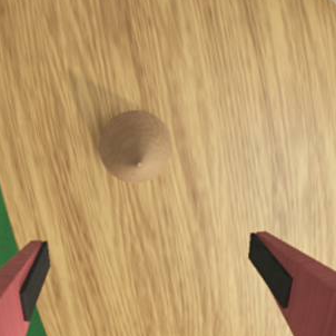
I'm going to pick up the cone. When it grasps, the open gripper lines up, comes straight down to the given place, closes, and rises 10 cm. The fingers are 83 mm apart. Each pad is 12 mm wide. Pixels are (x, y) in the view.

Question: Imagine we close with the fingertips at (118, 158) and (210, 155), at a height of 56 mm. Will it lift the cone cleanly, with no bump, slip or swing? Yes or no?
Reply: Yes
